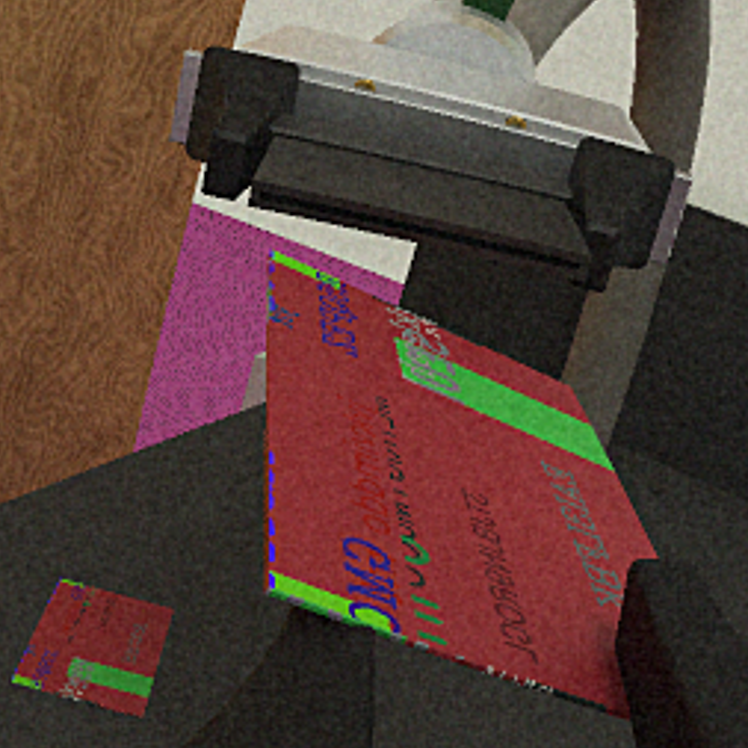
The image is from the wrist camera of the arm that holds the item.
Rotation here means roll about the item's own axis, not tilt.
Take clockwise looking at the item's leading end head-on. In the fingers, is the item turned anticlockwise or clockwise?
anticlockwise
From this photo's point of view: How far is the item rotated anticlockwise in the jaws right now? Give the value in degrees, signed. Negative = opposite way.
-25
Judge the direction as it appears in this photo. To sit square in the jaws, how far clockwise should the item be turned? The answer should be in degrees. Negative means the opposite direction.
-25
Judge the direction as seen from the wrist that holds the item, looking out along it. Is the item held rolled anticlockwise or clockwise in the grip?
clockwise
